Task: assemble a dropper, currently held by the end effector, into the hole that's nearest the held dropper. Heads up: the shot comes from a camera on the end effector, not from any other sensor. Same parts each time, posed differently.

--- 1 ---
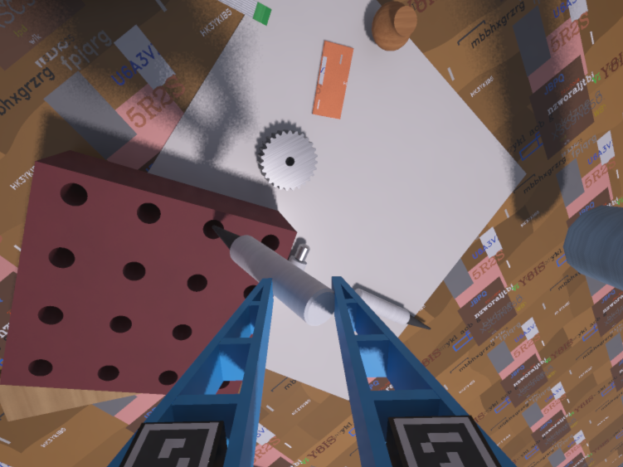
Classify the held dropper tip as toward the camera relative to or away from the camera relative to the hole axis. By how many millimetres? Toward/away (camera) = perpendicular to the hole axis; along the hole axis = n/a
Toward, 2 mm

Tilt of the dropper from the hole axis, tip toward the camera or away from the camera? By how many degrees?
Toward, 3°
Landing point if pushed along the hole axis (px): (213, 226)

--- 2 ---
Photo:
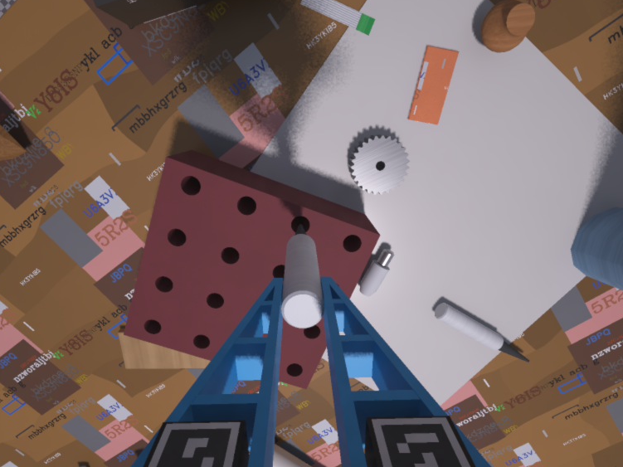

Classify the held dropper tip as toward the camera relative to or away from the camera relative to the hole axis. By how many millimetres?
0 mm

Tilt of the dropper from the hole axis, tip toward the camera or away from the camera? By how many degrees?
0°
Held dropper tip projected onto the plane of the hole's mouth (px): (300, 225)

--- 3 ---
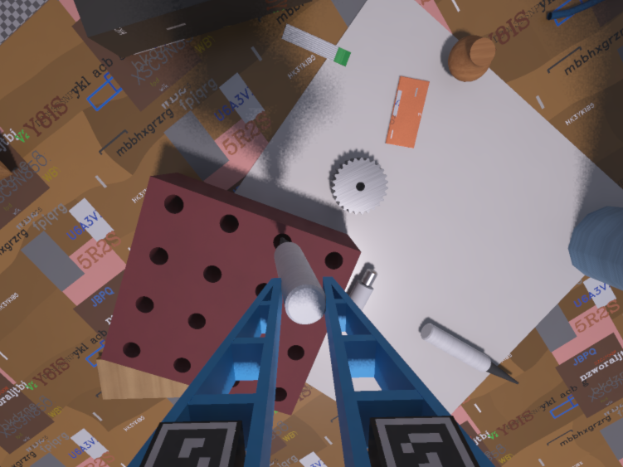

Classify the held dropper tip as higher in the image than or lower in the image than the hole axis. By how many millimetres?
Higher, 3 mm

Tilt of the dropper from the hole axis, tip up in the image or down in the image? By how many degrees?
0°
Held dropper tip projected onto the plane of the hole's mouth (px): (282, 238)
